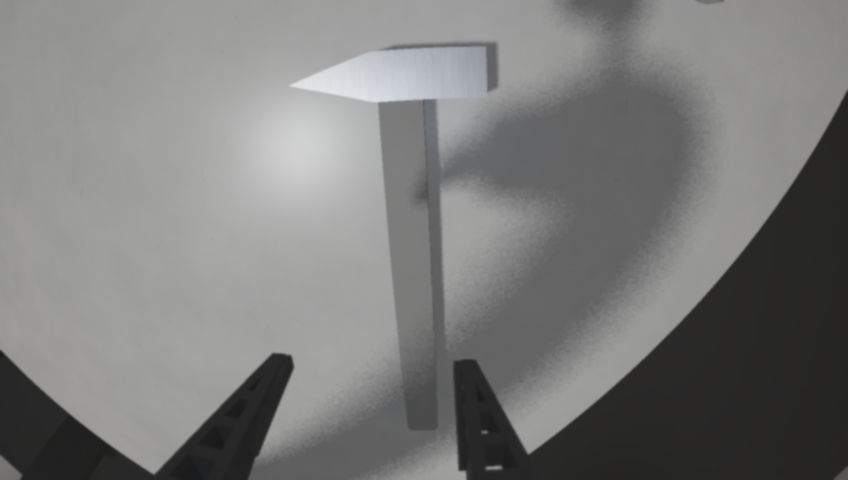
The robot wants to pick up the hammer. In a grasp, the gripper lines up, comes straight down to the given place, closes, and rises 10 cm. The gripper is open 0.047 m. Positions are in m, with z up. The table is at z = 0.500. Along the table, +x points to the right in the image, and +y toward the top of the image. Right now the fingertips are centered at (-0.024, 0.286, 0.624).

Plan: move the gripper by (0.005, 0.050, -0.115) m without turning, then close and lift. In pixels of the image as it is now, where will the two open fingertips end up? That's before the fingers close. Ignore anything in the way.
(361, 131) and (454, 131)

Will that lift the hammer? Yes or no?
Yes

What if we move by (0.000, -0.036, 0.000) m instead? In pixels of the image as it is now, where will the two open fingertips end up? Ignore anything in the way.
(313, 438) and (448, 444)

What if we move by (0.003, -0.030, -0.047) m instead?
(341, 344) and (452, 346)

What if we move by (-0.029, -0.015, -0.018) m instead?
(242, 355) and (366, 363)

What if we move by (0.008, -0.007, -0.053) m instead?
(351, 292) and (467, 293)

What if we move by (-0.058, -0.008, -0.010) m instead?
(164, 344) and (275, 357)

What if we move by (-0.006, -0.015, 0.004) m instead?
(281, 404) and (432, 412)

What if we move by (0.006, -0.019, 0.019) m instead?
(308, 449) and (473, 456)
